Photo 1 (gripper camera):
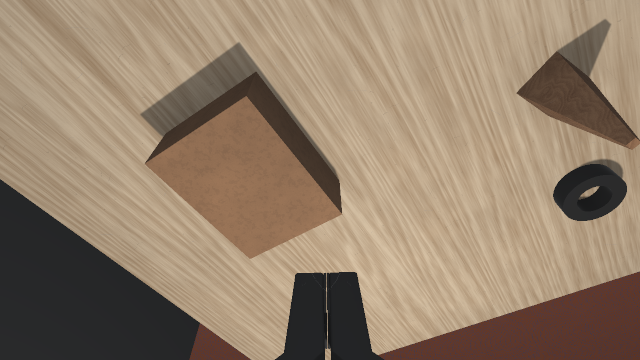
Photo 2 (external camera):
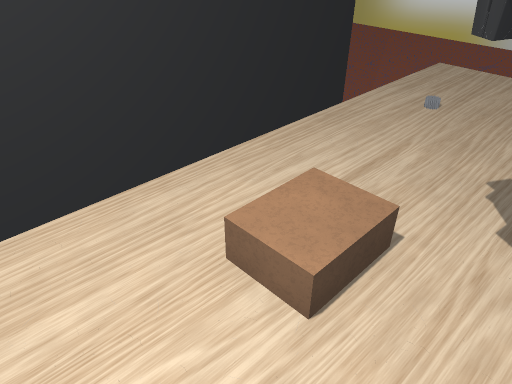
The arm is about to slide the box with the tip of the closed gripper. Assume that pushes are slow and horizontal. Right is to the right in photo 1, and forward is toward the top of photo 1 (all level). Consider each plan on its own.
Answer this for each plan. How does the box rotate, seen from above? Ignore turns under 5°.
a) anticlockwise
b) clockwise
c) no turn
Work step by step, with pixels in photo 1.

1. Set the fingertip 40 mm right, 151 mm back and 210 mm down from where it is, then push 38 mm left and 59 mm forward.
Center of mass: (252, 173)
Path: (359, 217) to (323, 170)
Looking along the push, its line passes 49 mm right of the center of mass.
Pushing on the right turns it counterclockwise.
Answer: a

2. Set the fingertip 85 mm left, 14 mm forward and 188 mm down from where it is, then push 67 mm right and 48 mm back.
Center of mass: (252, 173)
Path: (206, 68) to (299, 127)
Looking along the push, its line passes 66 mm left of the center of mass.
Pushing on the left turns it clockwise.
Answer: b
